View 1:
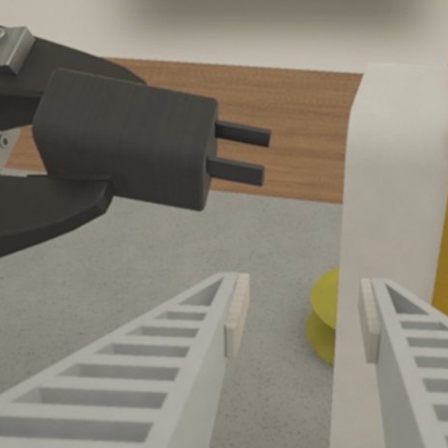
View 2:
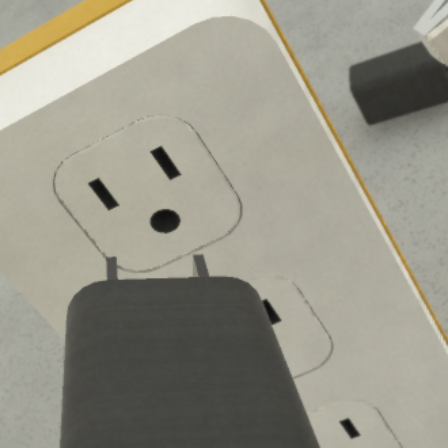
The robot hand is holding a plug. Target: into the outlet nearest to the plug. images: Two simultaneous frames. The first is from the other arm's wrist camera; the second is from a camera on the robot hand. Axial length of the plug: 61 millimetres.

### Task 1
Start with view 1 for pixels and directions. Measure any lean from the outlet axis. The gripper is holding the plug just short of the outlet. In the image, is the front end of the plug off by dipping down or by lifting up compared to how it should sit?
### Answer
down
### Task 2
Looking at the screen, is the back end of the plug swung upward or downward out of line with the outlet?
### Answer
upward
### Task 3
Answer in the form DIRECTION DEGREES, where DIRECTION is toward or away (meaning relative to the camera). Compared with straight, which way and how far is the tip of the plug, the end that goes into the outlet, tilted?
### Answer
away 11
